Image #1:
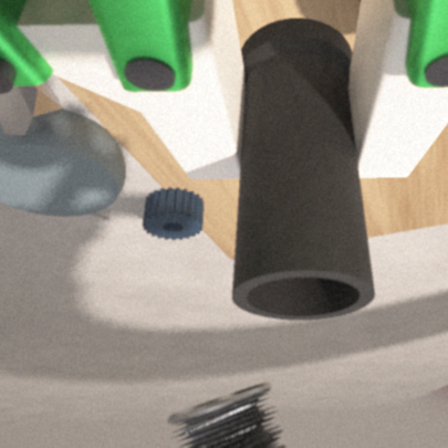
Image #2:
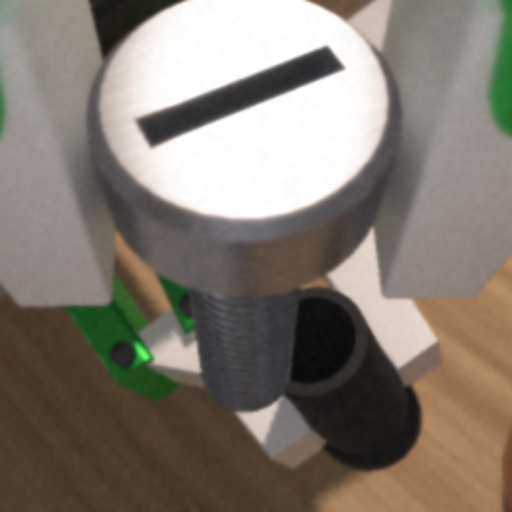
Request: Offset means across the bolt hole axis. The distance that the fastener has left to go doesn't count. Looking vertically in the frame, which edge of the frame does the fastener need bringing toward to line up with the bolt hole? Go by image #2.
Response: The top edge

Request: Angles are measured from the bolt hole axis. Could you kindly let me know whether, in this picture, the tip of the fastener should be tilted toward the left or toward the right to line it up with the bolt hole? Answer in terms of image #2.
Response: The tip should be tilted toward the right.

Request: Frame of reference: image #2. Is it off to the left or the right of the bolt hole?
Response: left
